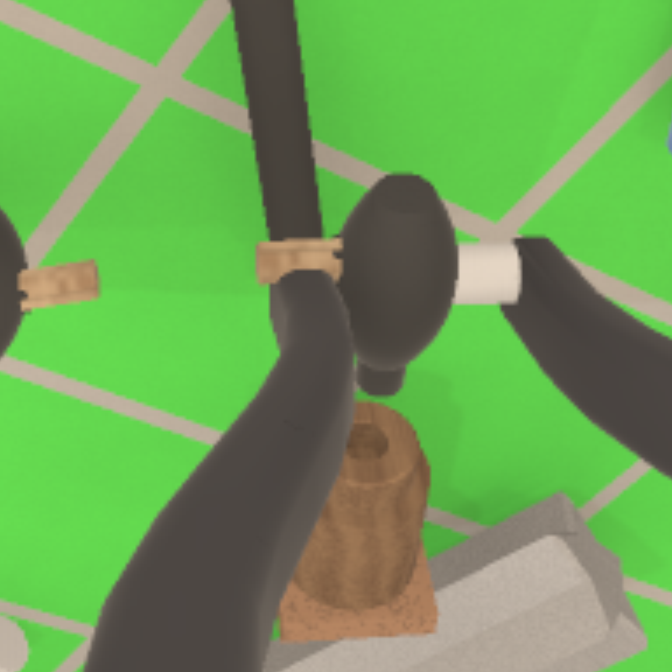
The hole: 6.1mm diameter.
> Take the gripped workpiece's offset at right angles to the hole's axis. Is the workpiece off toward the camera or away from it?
toward

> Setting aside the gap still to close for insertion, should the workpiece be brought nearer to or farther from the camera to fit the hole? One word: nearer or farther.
farther
